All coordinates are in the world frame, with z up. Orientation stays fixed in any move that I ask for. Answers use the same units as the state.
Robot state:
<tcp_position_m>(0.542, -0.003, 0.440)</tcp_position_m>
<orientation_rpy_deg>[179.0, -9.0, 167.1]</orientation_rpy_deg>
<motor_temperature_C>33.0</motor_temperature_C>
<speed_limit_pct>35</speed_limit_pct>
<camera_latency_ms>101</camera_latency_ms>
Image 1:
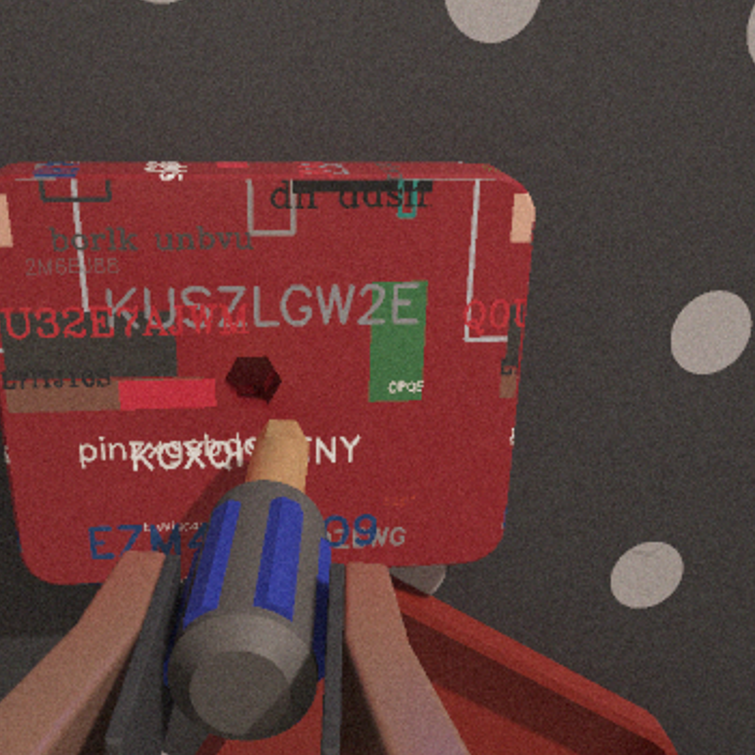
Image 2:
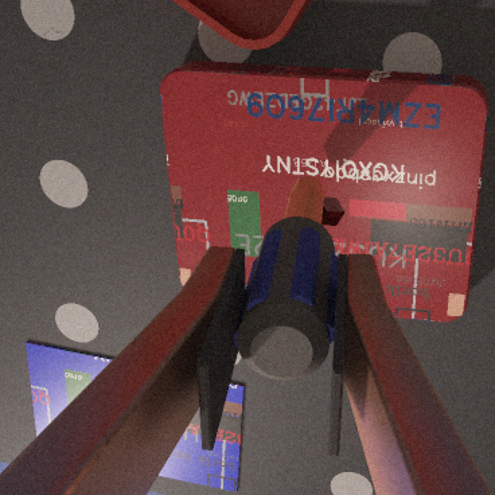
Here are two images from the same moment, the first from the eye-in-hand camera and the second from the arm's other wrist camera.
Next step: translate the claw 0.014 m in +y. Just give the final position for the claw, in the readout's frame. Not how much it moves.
(0.542, 0.011, 0.440)
